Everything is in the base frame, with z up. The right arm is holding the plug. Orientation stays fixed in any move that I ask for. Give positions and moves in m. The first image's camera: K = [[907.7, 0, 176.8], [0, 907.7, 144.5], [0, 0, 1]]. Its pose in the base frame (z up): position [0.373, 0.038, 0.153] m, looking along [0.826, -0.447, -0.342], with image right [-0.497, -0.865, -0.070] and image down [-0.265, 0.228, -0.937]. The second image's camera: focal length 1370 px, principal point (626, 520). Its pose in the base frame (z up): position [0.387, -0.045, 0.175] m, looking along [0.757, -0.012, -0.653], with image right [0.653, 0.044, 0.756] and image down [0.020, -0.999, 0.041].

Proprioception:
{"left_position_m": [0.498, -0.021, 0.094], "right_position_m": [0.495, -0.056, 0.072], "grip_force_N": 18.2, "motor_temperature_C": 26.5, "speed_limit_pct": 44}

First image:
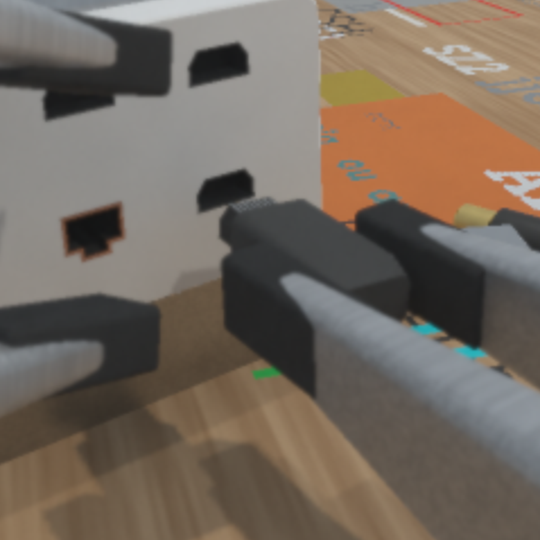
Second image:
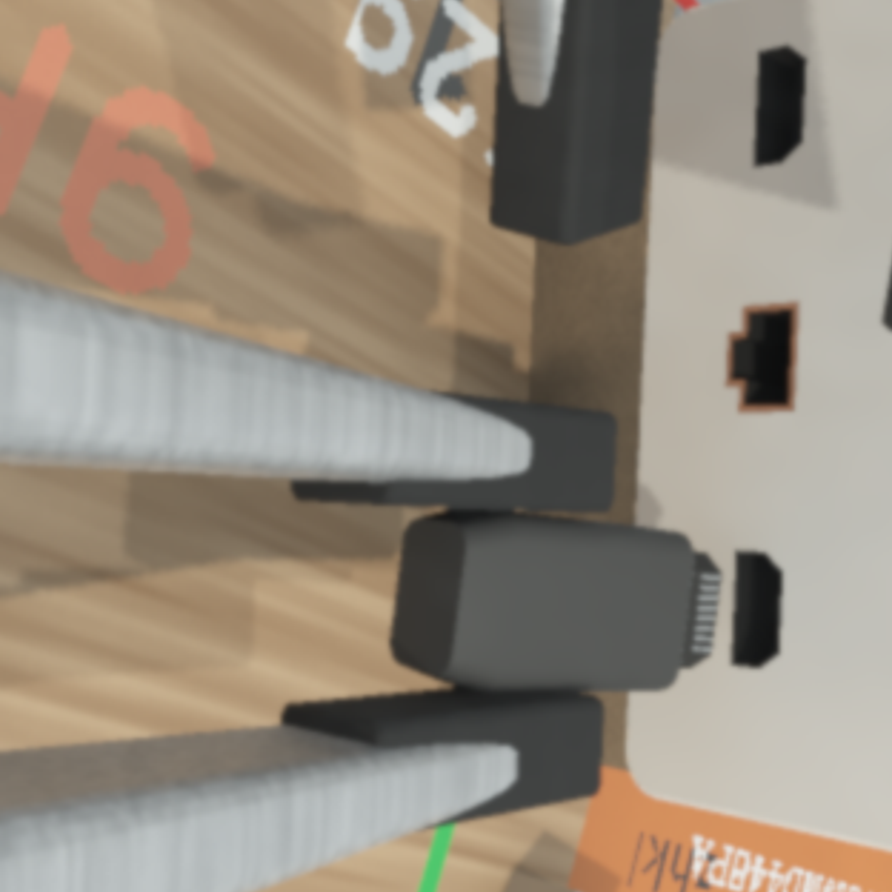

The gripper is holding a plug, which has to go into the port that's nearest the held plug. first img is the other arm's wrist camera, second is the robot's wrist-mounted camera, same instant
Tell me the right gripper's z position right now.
0.072
